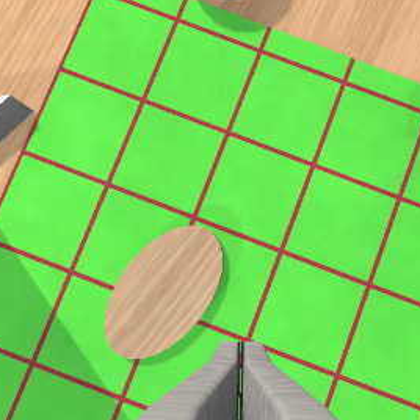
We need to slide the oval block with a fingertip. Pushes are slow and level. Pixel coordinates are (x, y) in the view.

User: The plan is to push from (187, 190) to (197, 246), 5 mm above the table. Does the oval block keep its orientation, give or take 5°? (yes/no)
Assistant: no
